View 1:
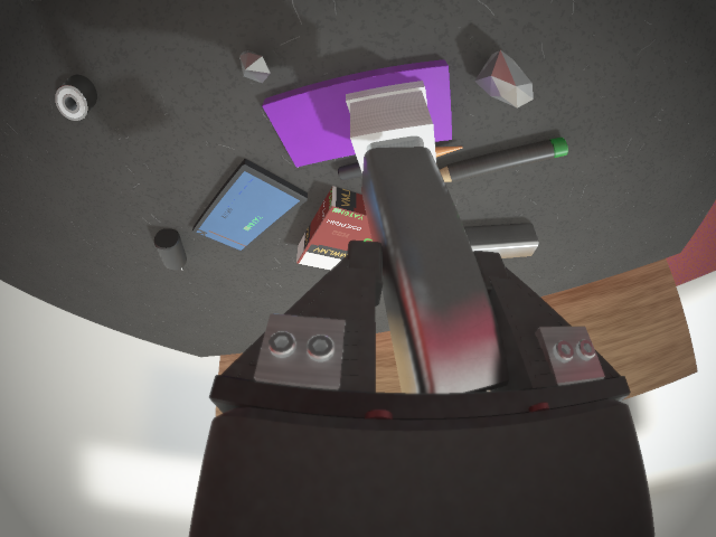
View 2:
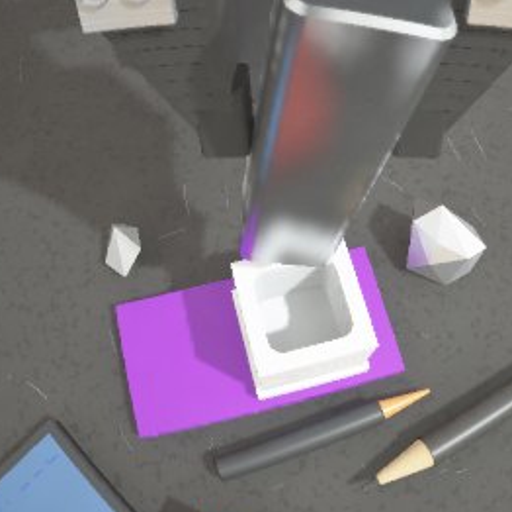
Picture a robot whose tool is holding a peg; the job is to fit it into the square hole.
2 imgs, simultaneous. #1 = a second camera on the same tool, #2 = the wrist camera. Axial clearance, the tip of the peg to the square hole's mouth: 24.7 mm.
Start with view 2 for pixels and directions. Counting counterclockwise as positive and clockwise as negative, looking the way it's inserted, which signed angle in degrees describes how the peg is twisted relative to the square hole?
-16°
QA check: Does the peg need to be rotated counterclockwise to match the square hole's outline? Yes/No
Yes
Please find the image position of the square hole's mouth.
(302, 303)
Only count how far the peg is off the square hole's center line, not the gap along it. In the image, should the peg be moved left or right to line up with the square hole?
Right
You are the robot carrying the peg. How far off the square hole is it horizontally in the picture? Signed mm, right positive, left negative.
-6.9 mm
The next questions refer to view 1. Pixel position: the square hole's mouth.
(397, 160)
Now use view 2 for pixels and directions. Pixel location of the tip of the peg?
(286, 223)
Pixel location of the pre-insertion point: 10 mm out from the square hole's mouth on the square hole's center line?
(304, 294)
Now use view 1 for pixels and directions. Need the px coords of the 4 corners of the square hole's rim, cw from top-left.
(364, 143), (422, 134), (427, 175), (375, 182)
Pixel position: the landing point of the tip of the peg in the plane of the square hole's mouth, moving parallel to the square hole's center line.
(389, 134)
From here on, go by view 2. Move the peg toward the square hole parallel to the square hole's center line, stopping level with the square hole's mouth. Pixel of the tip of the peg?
(285, 256)
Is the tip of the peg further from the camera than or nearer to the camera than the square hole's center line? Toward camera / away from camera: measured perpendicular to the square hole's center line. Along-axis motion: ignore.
further
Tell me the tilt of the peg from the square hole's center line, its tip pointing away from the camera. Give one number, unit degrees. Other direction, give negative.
-2
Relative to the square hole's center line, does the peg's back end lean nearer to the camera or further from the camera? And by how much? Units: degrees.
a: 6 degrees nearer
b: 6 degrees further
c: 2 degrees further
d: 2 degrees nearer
c
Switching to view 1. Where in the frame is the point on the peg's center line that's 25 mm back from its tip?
(409, 218)
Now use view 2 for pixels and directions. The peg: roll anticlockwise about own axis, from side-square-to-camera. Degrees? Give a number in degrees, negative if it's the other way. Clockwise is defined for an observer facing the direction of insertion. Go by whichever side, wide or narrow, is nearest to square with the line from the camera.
14
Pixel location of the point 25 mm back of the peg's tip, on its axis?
(300, 177)
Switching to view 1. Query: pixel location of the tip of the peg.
(394, 170)
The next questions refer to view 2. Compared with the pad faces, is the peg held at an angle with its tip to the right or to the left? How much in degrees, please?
left, 12 degrees
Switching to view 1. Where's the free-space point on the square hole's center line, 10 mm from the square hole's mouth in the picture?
(399, 173)
